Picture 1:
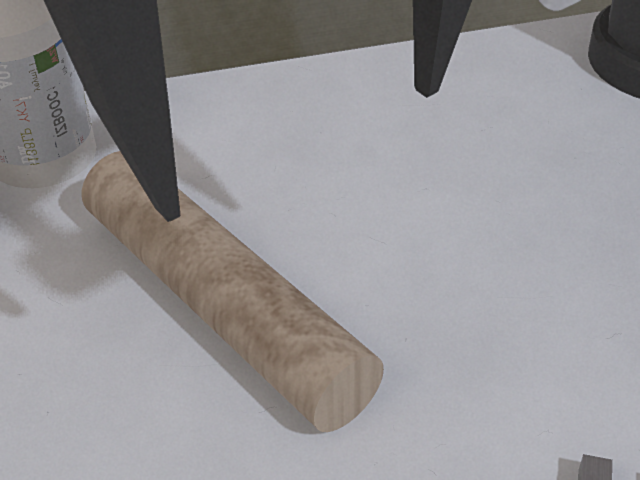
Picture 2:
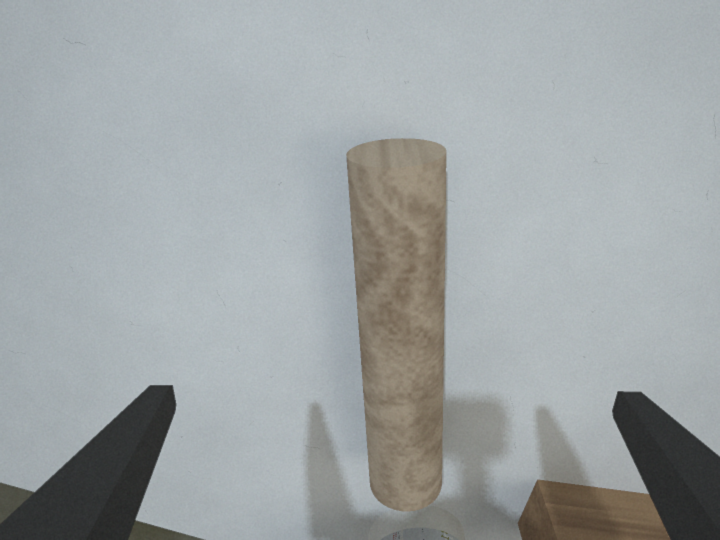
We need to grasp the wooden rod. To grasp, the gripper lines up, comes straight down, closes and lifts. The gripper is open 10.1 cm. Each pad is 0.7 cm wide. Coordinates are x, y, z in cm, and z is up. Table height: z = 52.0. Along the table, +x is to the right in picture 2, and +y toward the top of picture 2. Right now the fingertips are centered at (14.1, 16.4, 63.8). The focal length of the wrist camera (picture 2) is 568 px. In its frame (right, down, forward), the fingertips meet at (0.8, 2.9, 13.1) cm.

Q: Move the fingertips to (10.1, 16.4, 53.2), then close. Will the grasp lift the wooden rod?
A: No.

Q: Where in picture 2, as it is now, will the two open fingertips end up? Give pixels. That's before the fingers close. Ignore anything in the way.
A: (153, 215) and (409, 219)

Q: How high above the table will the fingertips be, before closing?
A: 1.2 cm
